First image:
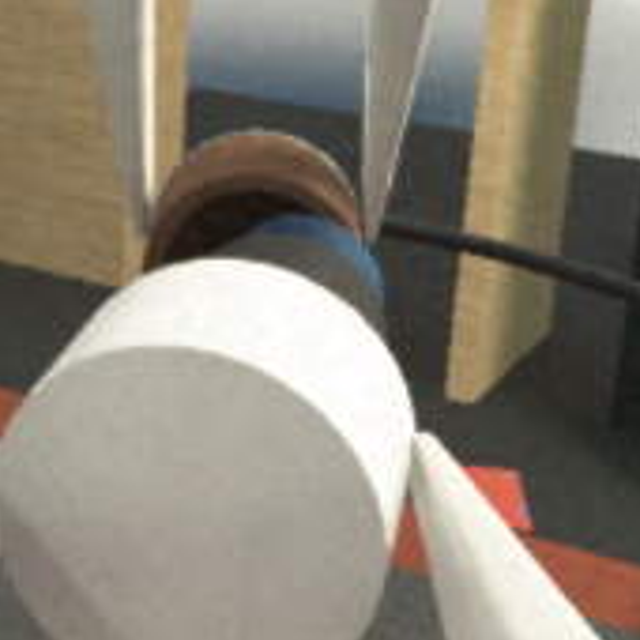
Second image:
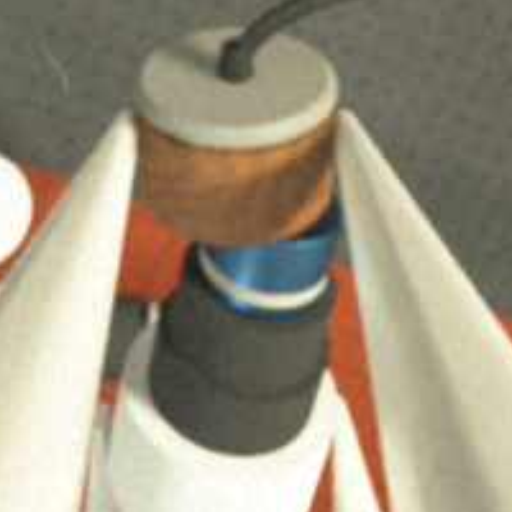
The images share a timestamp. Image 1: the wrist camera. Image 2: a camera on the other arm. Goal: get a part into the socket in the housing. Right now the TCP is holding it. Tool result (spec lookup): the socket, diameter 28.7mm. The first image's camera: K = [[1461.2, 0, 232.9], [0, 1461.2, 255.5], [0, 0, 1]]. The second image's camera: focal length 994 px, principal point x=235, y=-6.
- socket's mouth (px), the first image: x=252, y=279
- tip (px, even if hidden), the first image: x=304, y=287
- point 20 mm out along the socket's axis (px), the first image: x=249, y=331
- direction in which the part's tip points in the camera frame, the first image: [0.23, -0.34, 0.91]
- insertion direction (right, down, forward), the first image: [0.04, -0.37, 0.93]
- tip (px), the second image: x=279, y=199
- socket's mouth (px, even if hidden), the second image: x=235, y=182
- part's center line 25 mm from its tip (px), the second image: x=253, y=298
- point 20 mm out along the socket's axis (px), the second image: x=235, y=263
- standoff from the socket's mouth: 3.8 mm
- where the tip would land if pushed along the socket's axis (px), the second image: x=279, y=183
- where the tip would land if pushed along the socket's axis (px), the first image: x=304, y=278

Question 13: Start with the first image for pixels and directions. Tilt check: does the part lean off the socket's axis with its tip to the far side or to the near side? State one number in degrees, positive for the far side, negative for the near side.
1

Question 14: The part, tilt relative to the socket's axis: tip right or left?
right

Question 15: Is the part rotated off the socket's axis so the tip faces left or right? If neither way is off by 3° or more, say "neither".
right

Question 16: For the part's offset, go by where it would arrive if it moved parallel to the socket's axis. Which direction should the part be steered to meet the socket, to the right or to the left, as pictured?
It should be steered to the left.

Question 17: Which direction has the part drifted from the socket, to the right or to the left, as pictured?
It has drifted to the right.
